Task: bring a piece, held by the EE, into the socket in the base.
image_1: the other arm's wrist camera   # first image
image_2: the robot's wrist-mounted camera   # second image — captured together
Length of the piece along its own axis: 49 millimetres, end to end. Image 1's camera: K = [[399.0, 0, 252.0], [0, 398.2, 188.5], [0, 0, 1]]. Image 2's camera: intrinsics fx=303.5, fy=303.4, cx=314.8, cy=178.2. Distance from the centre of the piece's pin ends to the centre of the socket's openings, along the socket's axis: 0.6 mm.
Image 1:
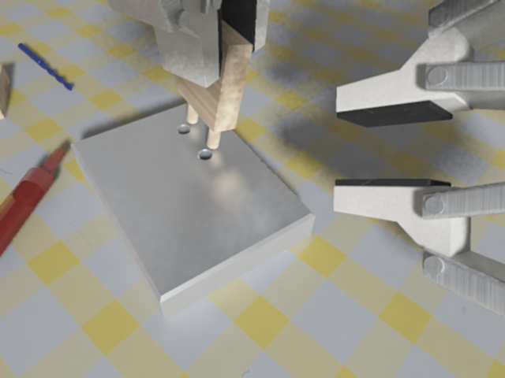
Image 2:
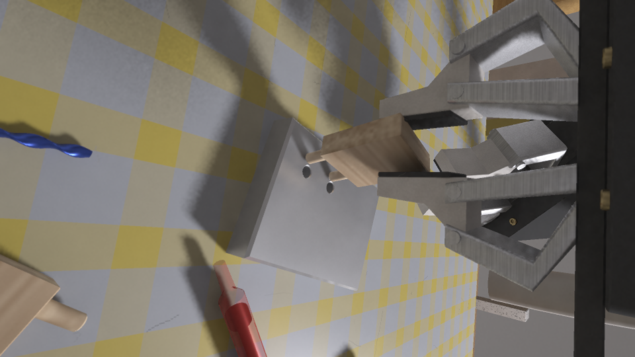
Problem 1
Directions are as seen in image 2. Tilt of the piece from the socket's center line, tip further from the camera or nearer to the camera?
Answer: Nearer
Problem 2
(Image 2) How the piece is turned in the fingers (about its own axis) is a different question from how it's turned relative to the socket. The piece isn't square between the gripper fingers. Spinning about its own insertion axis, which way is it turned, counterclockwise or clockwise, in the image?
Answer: clockwise
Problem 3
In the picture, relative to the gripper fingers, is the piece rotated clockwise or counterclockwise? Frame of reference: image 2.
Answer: It's rotated clockwise.
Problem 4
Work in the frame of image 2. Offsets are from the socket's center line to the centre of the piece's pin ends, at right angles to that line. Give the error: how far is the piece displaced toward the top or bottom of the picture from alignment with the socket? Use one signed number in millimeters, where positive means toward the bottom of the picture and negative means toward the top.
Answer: -5.9 mm
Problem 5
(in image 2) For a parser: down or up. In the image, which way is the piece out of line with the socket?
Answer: up
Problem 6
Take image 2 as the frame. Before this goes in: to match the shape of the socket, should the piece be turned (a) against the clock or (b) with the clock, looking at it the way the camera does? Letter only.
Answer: a
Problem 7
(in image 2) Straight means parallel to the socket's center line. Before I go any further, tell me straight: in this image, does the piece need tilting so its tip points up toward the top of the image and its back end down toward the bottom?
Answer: Yes
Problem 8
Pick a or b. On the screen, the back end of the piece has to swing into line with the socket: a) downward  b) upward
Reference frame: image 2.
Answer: a
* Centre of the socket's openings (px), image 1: (194, 141)
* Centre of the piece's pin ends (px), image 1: (201, 133)
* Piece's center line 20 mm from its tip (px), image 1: (207, 94)
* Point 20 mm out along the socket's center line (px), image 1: (190, 104)
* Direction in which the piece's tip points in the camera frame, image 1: [-0.21, 0.73, 0.65]
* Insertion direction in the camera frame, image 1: [-0.04, 0.66, 0.75]
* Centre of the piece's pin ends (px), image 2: (320, 168)
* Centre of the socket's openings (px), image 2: (319, 180)
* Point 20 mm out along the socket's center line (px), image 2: (352, 180)
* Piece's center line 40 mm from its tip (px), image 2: (396, 150)
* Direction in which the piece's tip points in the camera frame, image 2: [-0.79, 0.17, 0.58]
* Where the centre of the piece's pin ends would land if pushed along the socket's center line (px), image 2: (319, 168)
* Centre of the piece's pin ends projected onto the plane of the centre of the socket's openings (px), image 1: (201, 134)
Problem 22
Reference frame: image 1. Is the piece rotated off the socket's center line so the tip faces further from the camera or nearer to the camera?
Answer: Nearer
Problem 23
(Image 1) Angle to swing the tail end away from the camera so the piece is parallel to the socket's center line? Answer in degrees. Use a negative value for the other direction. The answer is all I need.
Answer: -5
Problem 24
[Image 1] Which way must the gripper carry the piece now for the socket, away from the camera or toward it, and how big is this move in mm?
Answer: Toward the camera, 4.7 mm.
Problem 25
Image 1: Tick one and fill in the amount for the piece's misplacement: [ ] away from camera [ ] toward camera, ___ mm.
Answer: Away from camera, 4.7 mm
